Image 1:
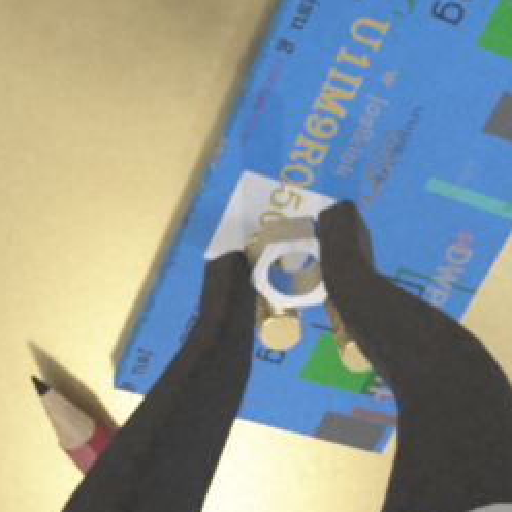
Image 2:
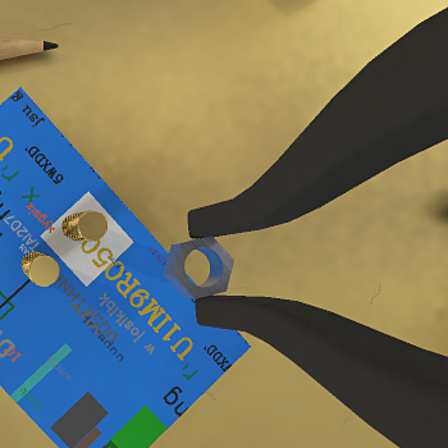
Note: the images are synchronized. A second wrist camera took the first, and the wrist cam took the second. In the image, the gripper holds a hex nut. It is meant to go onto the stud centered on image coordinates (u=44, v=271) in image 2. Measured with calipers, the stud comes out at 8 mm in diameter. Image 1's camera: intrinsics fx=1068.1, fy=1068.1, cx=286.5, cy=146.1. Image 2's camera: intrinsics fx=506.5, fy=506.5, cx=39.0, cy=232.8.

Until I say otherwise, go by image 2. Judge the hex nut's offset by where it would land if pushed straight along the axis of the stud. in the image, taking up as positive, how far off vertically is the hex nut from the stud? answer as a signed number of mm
+1.2 mm

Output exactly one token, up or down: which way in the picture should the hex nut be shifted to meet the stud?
down

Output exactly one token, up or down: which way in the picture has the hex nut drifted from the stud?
up

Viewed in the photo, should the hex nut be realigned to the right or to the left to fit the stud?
Left

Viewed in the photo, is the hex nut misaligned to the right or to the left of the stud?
Right

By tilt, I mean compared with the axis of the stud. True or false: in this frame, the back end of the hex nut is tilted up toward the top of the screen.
True

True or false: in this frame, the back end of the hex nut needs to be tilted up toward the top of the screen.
False
